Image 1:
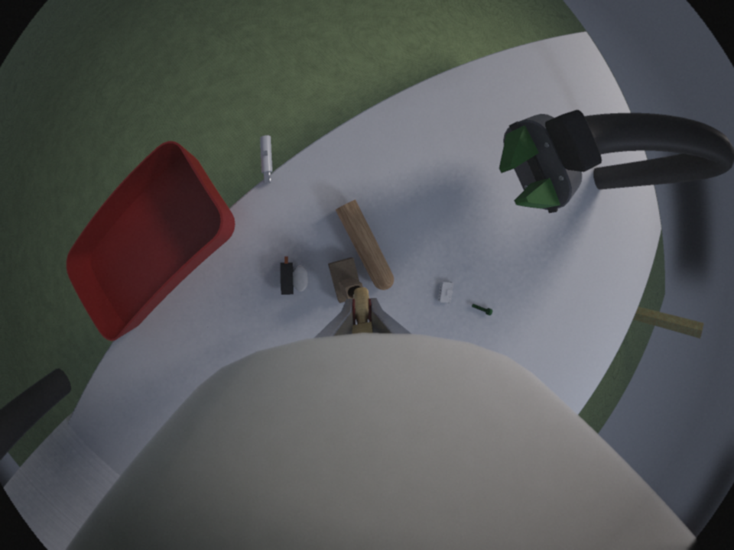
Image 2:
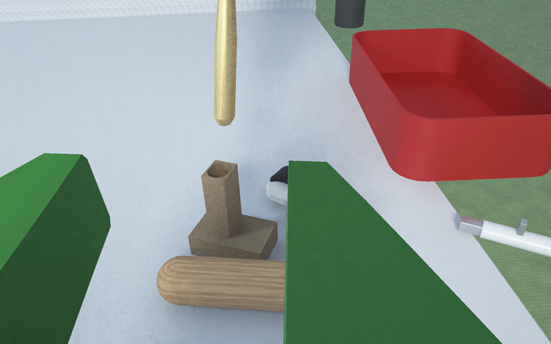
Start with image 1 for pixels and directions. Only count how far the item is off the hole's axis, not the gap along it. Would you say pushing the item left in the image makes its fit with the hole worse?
Yes
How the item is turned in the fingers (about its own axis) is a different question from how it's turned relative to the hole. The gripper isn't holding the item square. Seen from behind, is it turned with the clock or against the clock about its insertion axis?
It's turned against the clock.
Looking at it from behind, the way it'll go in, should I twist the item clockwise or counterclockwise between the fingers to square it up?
clockwise
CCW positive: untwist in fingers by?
-10°
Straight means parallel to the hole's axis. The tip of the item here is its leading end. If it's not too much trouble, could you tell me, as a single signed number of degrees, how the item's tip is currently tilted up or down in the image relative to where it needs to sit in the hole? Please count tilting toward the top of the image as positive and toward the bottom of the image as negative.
+3°
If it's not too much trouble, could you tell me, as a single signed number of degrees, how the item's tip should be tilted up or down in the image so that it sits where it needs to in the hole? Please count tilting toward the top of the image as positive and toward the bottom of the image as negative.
-3°
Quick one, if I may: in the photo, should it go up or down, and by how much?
Down, 6.1 mm
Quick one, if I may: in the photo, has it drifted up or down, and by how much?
Up, 6.1 mm
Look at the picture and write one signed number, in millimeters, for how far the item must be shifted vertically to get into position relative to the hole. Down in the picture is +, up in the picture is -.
+6.1 mm
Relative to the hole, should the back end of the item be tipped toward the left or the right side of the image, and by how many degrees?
Toward the right side, 13 degrees
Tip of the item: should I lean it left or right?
Left.
